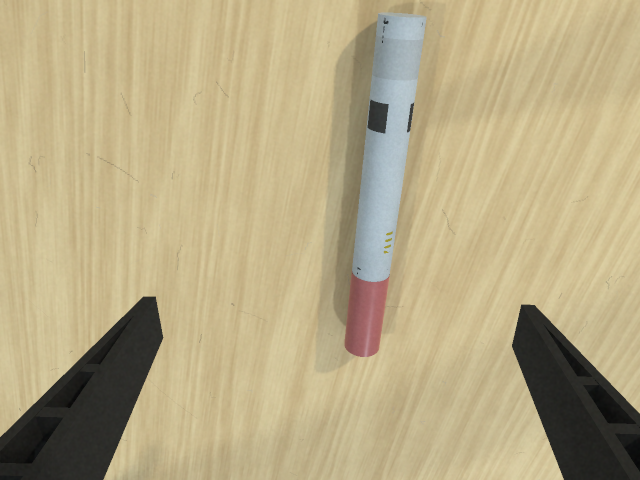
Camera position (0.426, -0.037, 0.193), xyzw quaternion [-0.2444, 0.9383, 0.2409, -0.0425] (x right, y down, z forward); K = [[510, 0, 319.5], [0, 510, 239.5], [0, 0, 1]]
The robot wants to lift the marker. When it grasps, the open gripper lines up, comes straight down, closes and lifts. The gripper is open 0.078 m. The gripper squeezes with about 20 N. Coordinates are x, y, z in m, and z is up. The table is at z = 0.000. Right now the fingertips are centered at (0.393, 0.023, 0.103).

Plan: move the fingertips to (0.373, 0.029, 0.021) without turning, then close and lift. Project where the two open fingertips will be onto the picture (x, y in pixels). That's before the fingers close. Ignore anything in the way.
(273, 219) and (482, 222)

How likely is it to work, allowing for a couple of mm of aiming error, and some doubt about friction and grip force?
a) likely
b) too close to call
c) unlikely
c

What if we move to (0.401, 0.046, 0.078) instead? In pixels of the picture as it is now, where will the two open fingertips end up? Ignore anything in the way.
(131, 310) and (410, 316)

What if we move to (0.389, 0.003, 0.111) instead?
(203, 278) and (614, 287)
